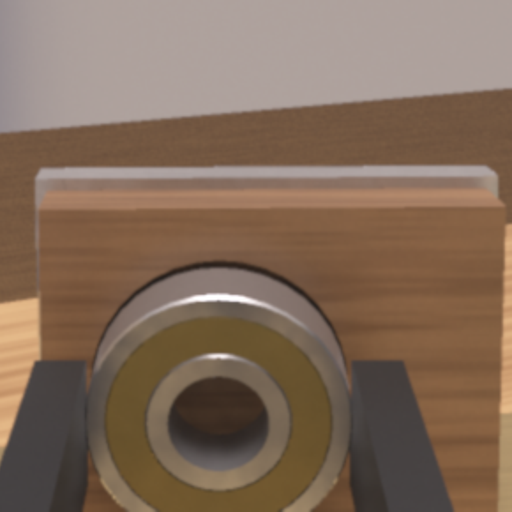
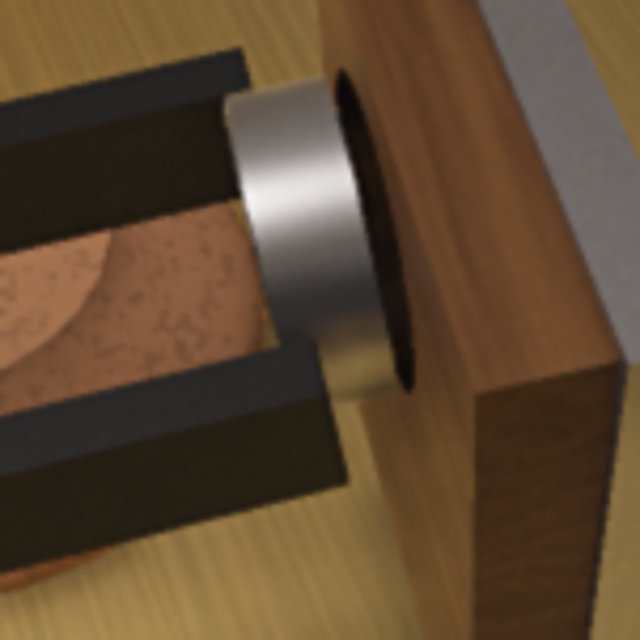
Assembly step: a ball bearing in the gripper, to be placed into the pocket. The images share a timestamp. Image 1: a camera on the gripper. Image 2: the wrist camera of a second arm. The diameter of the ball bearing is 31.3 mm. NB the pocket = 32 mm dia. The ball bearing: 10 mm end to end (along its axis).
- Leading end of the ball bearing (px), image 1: (219, 389)
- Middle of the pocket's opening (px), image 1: (219, 385)
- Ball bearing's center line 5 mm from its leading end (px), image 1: (218, 406)
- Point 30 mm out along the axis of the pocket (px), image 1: (225, 489)
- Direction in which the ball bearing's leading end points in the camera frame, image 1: [0.01, -0.20, 0.98]
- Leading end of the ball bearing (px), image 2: (359, 234)
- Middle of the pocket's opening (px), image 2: (373, 232)
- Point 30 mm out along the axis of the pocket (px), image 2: (61, 298)
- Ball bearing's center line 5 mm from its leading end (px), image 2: (308, 246)
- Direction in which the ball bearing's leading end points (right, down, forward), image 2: [0.97, -0.23, 0.08]
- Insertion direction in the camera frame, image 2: [0.96, -0.21, 0.16]
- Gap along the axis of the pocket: 1.4 mm
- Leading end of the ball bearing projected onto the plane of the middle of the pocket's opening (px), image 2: (373, 231)
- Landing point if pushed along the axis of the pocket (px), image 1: (219, 385)

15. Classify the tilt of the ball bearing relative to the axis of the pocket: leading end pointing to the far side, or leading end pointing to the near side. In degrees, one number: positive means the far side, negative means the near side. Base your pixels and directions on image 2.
-5

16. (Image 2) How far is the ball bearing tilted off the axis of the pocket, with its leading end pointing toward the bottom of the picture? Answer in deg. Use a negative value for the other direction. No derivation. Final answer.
-1
